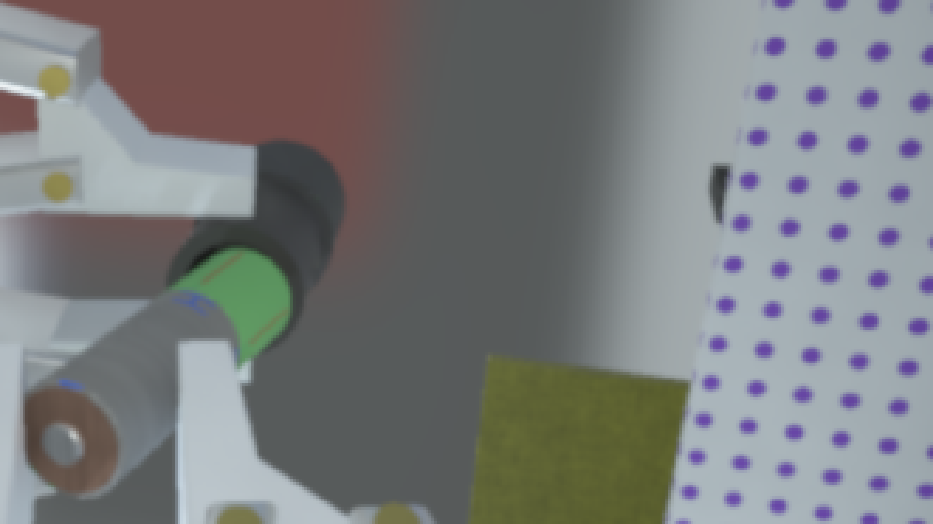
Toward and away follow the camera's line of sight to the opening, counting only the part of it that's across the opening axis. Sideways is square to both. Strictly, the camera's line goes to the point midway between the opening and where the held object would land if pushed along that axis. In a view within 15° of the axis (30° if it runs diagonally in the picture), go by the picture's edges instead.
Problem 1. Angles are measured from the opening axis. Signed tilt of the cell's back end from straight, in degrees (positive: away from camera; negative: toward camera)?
+7°

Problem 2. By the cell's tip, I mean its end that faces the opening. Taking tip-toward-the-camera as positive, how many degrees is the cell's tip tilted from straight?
7 degrees

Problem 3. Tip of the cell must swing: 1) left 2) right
1

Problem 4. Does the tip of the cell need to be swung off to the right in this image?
No.

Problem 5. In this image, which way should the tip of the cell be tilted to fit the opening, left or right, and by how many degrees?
Left, 12 degrees

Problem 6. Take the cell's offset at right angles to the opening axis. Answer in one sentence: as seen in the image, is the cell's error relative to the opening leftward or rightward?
Its error is rightward.

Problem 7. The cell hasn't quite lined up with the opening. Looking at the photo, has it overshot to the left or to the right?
It has overshot to the right.

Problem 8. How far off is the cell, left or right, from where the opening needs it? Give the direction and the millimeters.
2 mm right

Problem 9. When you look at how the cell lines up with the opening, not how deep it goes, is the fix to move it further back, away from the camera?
Yes

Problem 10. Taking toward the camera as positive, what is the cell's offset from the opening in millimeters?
1 mm
